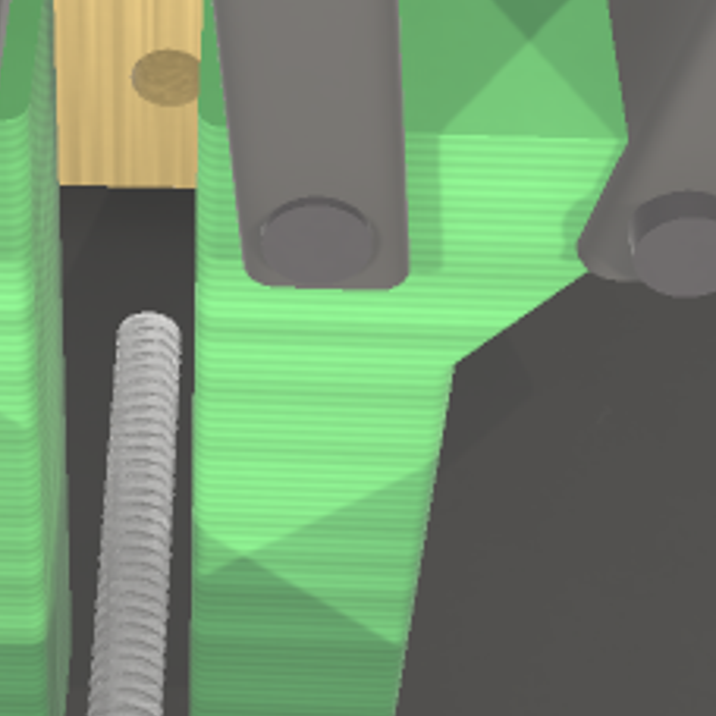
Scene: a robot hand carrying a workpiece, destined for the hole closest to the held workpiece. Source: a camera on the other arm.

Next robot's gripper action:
Move the workpiece 0.5 mm right. Then push it straight in.
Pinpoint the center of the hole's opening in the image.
x=169, y=78
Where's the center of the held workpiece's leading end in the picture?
x=149, y=332
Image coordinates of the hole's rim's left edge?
x=131, y=76
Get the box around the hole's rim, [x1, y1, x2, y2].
[131, 49, 207, 106]
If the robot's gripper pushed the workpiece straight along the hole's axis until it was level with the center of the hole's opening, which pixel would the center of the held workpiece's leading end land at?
x=161, y=76
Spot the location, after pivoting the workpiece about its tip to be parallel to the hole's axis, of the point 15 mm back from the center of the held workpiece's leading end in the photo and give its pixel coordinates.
x=139, y=536
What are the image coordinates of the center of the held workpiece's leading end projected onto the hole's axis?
x=157, y=334
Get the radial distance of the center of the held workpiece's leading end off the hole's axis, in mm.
0.5
